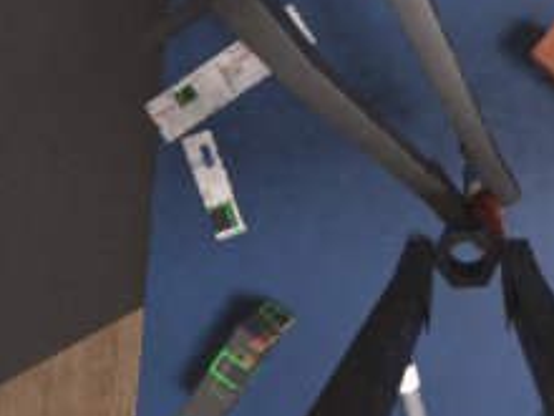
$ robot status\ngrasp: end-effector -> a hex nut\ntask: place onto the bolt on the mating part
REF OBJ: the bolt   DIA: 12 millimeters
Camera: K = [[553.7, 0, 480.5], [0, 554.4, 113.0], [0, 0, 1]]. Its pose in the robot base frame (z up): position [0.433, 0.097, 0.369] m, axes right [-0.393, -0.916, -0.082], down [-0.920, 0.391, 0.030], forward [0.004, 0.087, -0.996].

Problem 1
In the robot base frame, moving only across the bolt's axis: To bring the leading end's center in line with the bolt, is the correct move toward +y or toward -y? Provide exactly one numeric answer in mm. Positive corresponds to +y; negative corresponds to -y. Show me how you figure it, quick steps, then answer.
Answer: Move to the right ≈ 7.2 mm, along [-0.35, -0.93, -0.10]
Move further from the camera ≈ 4.2 mm, along [-0.90, 0.37, -0.25]
y: 7.2 × -0.93 + 4.2 × 0.37 = -5.1 mm
Final answer: -5.1
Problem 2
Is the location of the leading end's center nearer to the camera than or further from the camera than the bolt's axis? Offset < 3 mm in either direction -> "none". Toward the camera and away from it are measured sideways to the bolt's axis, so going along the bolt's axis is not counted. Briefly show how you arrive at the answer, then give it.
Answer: Leading end at [467, 245], bolt at [488, 239]
Gap along the axis ≈ 10.8 mm
Pushed straight on, it lands at [467, 229]
Its miss has a component of 10.8 px nearer to the camera
Scale that way ≈ 2.58 px/mm
Offset = 10.8 / 2.58 = 4.2 mm
Final answer: nearer
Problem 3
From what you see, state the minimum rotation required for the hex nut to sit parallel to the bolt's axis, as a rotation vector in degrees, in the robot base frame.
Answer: [0, -2, 0]
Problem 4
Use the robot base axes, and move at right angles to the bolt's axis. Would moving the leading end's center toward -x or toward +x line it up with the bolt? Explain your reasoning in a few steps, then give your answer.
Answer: Move to the right ≈ 7.2 mm, along [-0.35, -0.93, -0.10]
Move further from the camera ≈ 4.2 mm, along [-0.90, 0.37, -0.25]
x: 7.2 × -0.35 + 4.2 × -0.9 = -6.3 mm
Final answer: -x
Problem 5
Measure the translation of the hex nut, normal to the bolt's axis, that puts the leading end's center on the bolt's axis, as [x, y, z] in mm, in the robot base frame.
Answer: [-6.3, -5.2, -1.7]
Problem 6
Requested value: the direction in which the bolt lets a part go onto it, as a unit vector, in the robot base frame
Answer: [0.27, 0.00, -0.96]
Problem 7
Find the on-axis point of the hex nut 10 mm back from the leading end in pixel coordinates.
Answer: [467, 260]
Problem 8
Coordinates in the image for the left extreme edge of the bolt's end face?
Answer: [472, 240]
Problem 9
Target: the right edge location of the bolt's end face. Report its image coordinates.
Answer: [505, 238]
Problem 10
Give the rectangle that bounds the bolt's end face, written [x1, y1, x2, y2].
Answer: [472, 224, 504, 253]
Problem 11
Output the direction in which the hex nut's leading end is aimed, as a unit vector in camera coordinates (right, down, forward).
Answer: [-0.01, -0.24, 0.97]
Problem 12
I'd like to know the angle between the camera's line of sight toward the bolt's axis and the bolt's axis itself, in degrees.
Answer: 29
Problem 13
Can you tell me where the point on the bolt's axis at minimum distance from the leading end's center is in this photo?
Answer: [489, 255]
